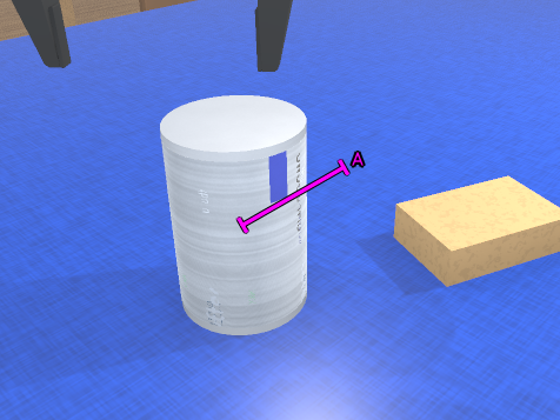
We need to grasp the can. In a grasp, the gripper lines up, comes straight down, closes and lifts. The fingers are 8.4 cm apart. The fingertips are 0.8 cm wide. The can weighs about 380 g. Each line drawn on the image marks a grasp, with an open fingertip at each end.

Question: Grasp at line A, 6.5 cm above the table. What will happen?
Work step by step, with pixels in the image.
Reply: Open fingertips: (242, 225) and (343, 167)
Way in: a finger hits the can at (240, 147).
Answer: A finger hits the can on the way in.
